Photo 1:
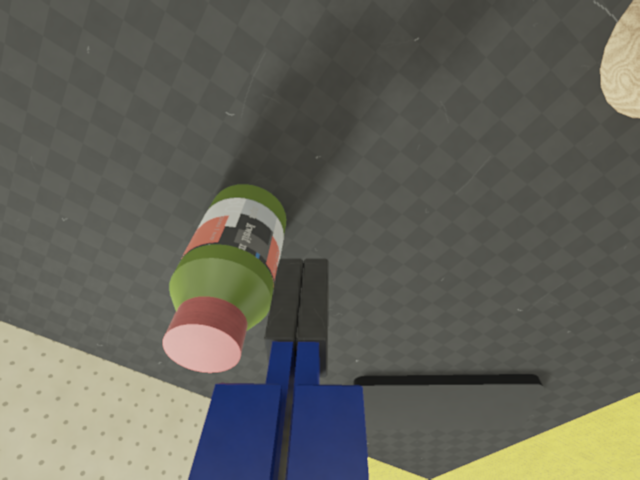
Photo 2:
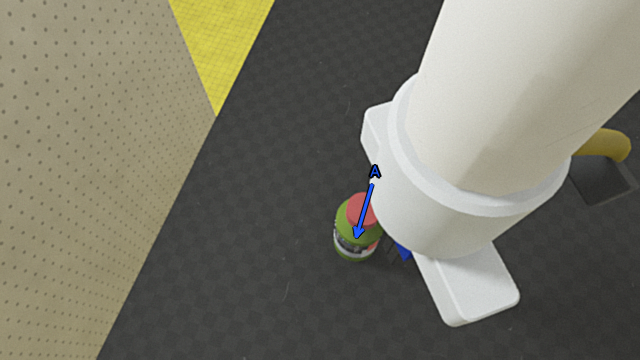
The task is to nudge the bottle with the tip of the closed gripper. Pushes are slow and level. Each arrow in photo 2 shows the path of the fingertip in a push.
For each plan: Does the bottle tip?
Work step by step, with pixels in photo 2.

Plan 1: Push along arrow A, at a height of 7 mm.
Center of mass: [358, 227]
Path: [371, 185] to [356, 236]
The push is 7 mm up, and the edge of the base is 21 mm past the center of mass.
Tipping takes table friction over about 3.0, and most tables have less.
Answer: No.
